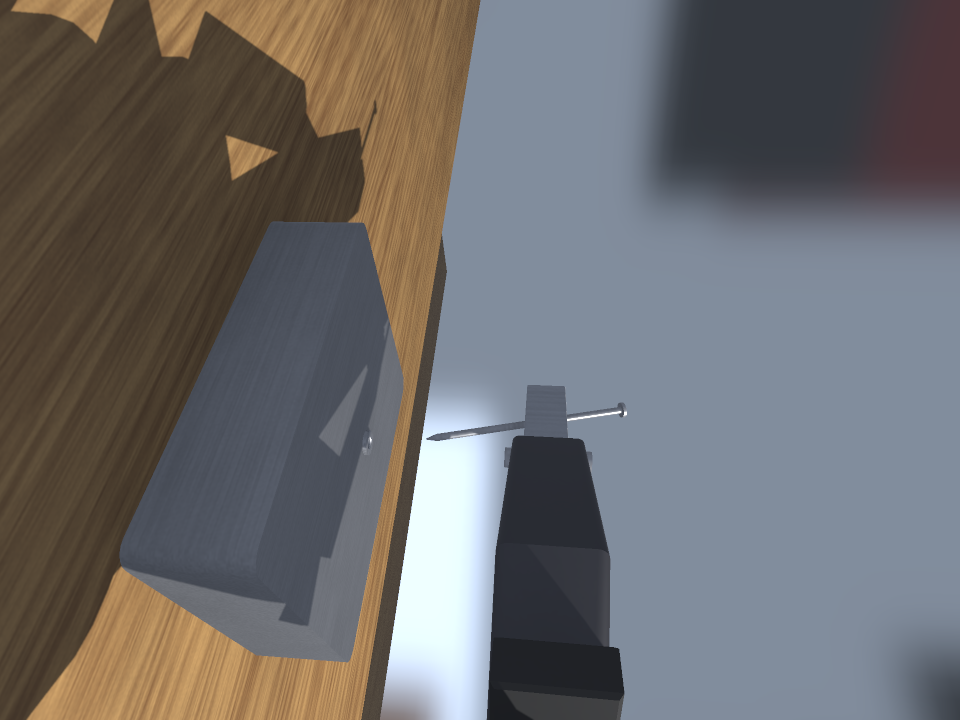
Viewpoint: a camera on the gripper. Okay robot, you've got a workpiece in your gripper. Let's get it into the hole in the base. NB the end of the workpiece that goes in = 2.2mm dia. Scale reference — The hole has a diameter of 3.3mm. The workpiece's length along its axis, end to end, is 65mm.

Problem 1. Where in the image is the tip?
[425, 439]
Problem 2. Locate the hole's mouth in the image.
[369, 442]
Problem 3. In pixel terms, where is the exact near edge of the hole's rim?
[368, 442]
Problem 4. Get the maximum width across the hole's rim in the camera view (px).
11 px
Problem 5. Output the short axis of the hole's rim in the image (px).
3 px
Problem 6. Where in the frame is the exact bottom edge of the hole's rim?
[369, 448]
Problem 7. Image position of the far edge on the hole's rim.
[371, 442]
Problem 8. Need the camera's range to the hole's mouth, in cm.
18.2 cm
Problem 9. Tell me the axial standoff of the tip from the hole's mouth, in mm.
17 mm
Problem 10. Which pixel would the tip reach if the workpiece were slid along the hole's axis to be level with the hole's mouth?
[372, 436]
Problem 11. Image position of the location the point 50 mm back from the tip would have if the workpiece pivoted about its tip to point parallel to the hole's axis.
[591, 446]
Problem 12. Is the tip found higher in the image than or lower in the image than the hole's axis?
higher
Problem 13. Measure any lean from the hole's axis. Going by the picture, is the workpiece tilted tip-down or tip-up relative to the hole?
tip-down
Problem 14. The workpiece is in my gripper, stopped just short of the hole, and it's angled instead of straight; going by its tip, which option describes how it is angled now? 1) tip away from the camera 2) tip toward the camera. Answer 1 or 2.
2
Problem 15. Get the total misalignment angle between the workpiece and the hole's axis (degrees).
18°
